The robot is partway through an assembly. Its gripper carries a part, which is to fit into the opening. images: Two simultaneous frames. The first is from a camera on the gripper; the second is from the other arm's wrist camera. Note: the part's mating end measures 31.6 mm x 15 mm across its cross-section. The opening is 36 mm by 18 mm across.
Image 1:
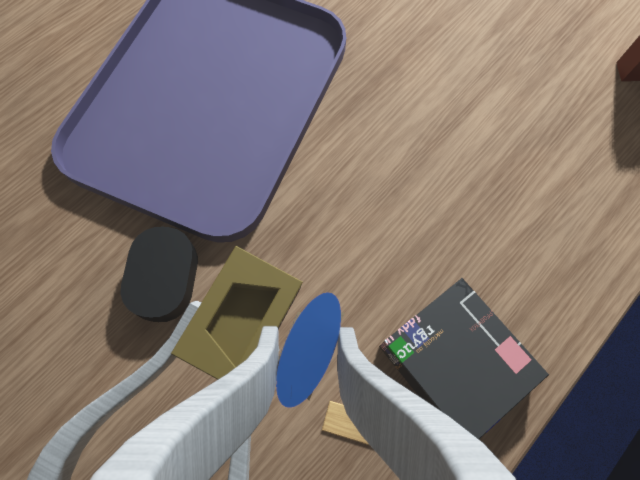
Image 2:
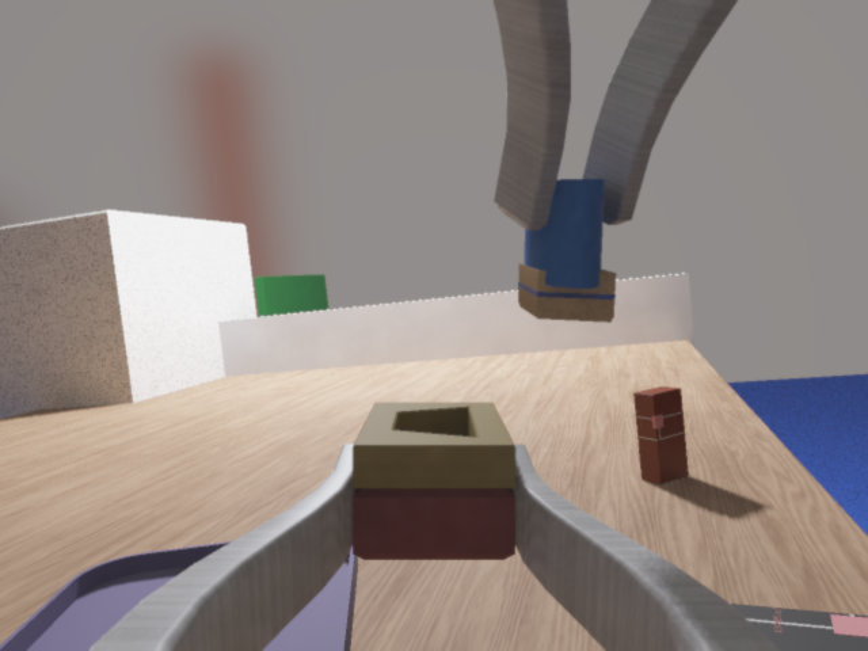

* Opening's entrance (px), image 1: x=238, y=316
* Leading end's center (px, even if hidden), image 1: x=305, y=346
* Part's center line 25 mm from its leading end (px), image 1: x=308, y=348
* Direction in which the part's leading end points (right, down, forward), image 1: [-0.06, 0.18, 0.98]
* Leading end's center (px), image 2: x=558, y=312
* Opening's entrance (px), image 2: x=433, y=420
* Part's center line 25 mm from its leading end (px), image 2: x=562, y=202
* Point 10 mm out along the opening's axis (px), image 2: x=433, y=377
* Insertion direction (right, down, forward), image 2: [0.00, 1.00, 0.06]
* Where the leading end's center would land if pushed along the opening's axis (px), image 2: x=557, y=420
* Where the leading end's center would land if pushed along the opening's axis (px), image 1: x=300, y=351
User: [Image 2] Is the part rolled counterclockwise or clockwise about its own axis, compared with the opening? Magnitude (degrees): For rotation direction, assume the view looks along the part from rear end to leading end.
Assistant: Counterclockwise, 5°
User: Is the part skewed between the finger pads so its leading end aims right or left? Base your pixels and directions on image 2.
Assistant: Left
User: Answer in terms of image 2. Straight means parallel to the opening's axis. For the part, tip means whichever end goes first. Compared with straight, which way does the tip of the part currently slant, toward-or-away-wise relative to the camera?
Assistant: Away from the camera
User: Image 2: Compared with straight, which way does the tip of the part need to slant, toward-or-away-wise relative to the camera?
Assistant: Toward the camera
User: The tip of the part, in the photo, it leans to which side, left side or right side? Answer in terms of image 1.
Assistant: right
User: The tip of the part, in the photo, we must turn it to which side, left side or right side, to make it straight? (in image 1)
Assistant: left
